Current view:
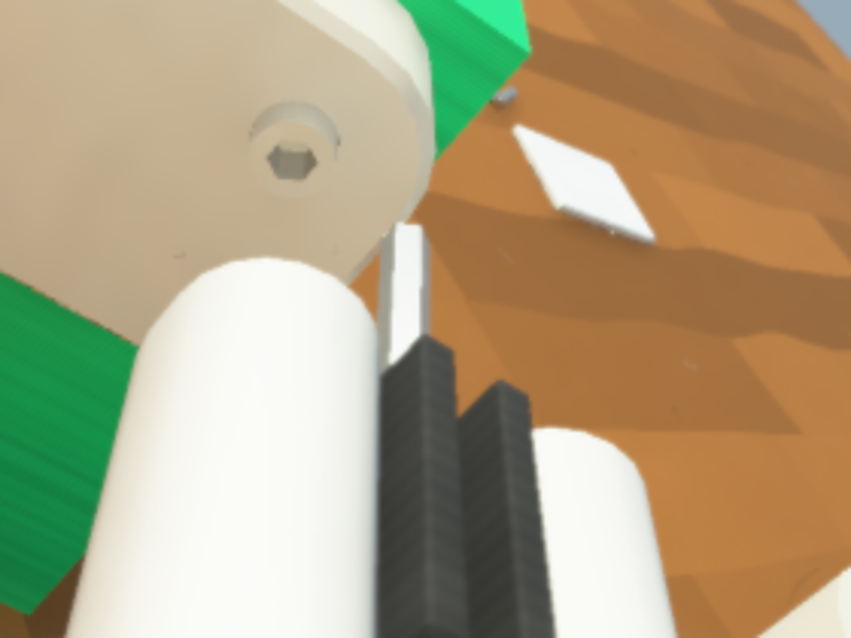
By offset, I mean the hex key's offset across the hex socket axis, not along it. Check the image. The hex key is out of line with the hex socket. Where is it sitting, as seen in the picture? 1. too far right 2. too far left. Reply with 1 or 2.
1
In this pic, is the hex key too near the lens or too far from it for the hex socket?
Too far
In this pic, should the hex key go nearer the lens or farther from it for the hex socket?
Nearer
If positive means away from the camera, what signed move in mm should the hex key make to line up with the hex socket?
-1.6 mm
